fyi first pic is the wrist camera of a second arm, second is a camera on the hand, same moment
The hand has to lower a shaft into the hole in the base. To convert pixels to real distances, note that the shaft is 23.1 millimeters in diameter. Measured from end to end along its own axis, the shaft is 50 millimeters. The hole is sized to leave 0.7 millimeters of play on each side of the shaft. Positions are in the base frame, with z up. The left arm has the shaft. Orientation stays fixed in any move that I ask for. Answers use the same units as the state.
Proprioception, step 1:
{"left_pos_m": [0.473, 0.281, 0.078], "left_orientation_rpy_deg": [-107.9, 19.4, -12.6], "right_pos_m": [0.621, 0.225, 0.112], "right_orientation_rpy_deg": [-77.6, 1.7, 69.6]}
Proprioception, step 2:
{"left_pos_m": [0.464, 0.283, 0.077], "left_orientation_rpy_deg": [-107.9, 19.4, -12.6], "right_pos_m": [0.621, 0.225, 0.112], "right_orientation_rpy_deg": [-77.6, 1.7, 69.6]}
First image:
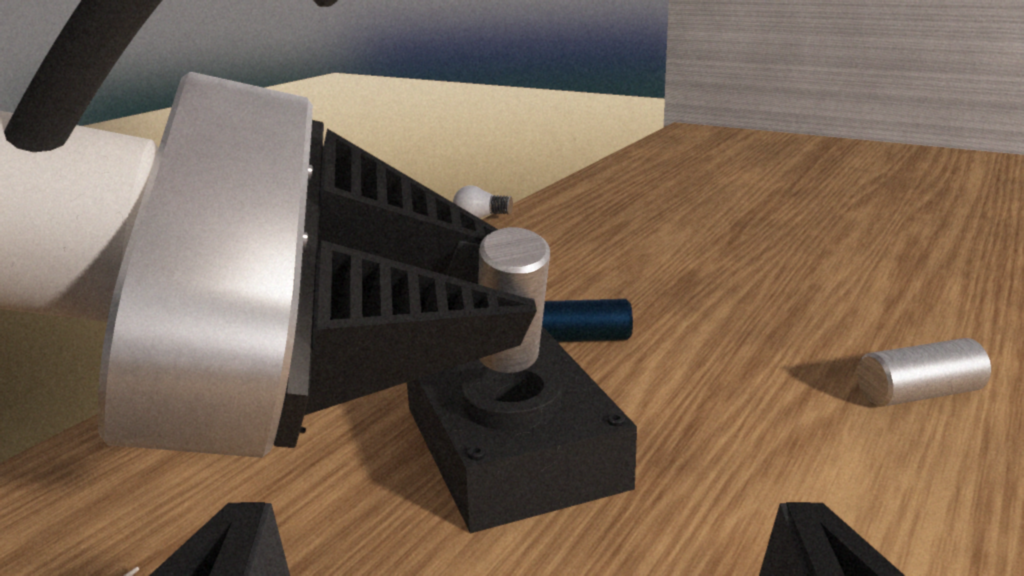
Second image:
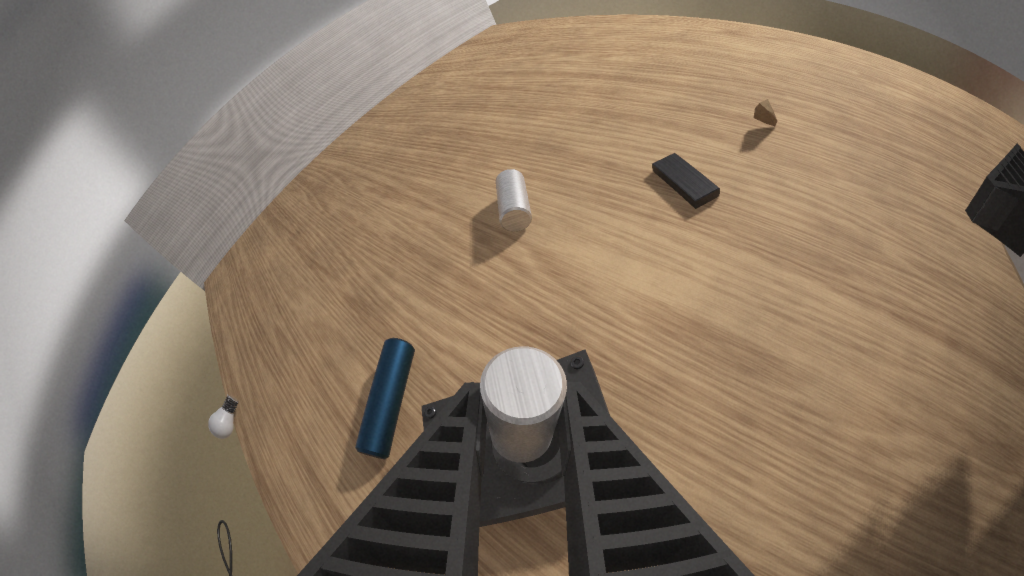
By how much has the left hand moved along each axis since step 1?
[-0.009, 0.002, -0.001]

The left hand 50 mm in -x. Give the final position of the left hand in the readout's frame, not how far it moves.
[0.414, 0.283, 0.077]

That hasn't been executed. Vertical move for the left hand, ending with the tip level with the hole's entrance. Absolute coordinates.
[0.464, 0.283, 0.063]
